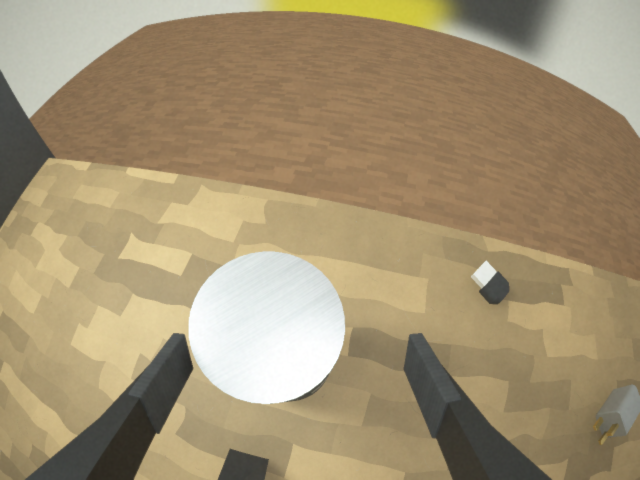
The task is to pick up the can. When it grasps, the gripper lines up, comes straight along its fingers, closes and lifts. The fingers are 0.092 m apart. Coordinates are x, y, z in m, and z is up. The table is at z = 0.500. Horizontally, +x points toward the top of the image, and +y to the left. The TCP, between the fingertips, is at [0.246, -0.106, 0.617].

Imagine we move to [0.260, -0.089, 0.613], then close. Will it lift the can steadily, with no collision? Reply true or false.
true

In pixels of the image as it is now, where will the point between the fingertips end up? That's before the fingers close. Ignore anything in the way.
[258, 325]

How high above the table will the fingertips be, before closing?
0.113 m

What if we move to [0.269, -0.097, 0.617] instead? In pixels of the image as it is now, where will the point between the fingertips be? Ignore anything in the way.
[275, 303]

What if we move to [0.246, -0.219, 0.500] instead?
[442, 369]
